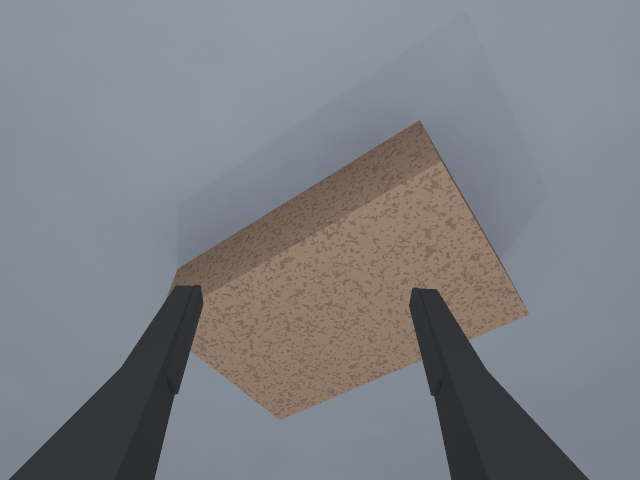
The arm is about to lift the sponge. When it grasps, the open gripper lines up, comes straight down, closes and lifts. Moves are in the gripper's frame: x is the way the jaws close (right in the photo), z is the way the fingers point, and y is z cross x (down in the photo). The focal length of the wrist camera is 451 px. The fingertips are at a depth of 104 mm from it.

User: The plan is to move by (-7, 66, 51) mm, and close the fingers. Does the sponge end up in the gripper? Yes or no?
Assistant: No

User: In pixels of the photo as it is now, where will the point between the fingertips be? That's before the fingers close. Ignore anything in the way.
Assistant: (290, 331)

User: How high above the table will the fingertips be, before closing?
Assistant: 13 mm
